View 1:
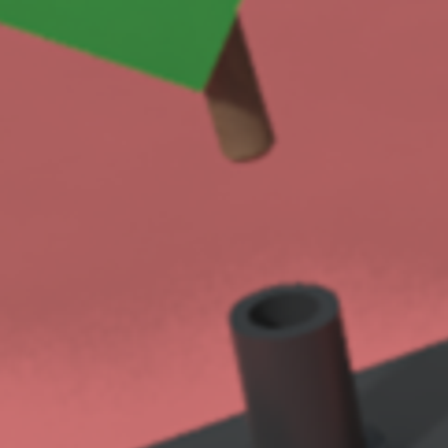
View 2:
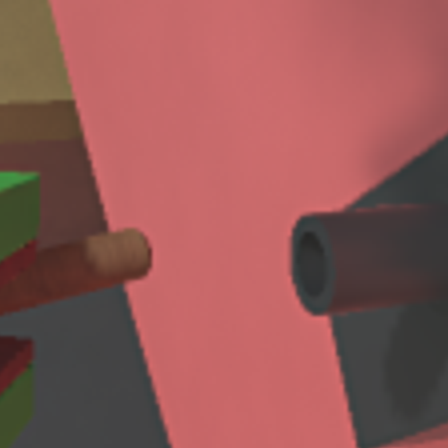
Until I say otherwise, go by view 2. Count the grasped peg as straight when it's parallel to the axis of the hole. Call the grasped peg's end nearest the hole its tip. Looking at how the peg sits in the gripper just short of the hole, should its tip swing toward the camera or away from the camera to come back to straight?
Its tip should swing 5° toward the camera.

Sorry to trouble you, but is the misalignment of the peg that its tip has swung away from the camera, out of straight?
Yes

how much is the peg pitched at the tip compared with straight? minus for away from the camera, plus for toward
-5°

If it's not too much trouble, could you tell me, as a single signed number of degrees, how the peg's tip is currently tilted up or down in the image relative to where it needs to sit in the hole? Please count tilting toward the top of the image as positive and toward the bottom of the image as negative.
+8°

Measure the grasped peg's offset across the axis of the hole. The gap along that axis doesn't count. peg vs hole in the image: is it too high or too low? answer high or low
high

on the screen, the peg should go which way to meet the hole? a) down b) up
a
